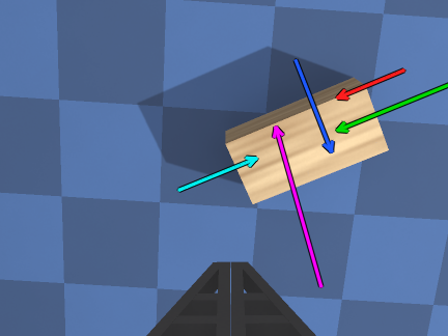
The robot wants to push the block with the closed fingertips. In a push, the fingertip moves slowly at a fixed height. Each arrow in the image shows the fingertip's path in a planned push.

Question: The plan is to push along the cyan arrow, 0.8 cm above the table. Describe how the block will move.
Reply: It slides along with almost no turn.
